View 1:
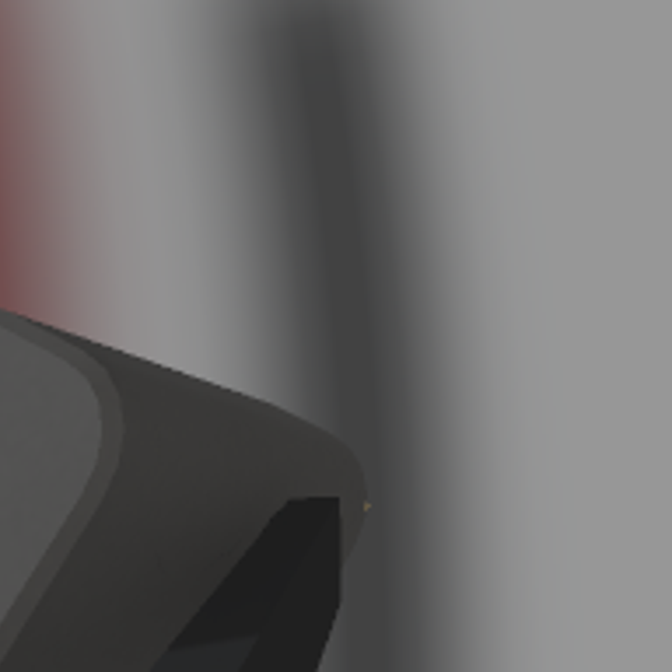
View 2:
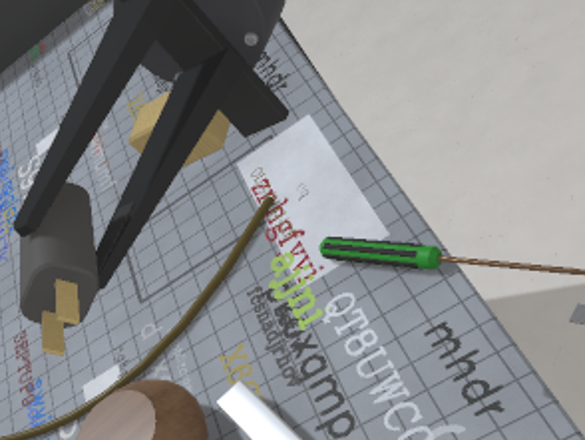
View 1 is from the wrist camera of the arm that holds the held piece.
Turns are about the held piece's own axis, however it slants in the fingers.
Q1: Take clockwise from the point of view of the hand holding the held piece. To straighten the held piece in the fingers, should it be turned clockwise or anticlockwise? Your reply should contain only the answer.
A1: anticlockwise
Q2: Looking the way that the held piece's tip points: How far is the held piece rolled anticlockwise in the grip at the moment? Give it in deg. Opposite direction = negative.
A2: -27
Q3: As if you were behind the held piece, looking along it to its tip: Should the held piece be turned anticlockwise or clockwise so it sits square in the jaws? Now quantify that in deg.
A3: 27° anticlockwise
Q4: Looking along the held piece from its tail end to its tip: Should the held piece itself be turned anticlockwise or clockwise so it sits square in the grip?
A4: anticlockwise
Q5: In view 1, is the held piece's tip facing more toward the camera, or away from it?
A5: away
